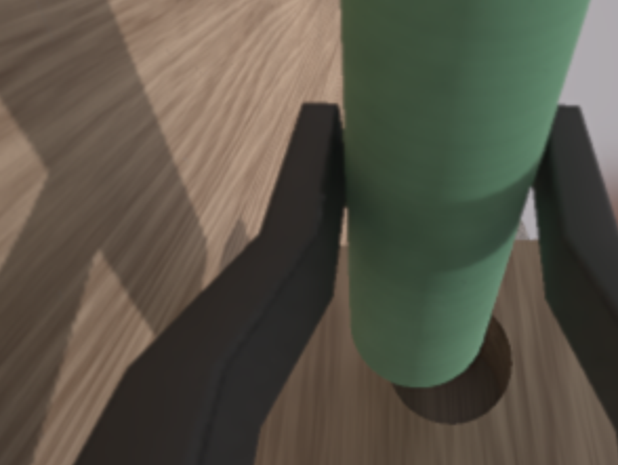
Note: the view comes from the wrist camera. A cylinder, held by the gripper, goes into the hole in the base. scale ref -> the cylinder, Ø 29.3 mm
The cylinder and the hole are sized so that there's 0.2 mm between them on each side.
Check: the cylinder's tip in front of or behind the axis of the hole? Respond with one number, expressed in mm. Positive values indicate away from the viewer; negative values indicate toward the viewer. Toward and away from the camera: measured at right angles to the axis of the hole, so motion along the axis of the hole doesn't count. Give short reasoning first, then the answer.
Tip at (417, 320), hole at (449, 356)
Gap along the axis ≈ 16.4 mm
Pushed straight in, it lands at (416, 350)
Its miss has a component of 2.7 px away from the viewer
Scale that way ≈ 4.3 px/mm
Offset = 2.7 / 4.3 = 0.6 mm
Final answer: +0.6
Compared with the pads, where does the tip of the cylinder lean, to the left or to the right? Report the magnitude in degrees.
Left, 5°
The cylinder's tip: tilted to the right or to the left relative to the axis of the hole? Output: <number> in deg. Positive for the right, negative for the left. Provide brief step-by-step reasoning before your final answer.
Tip at (417, 320)
50 mm back along its center line: (435, 188)
If it were straight, that would be at (420, 187)
The difference has a component of 14.9 px to the right
At about 6.09 px/mm, that's 14.9 / 6.09 = 2.4 mm
Its rear end leans asin(2.4 / 50) = 3° that way, so its tip points to the left
Final answer: -3
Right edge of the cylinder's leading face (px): (474, 326)
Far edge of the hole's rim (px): (452, 296)
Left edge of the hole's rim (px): (387, 351)
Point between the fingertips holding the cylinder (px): (440, 142)
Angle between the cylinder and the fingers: 90°
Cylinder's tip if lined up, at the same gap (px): (453, 326)
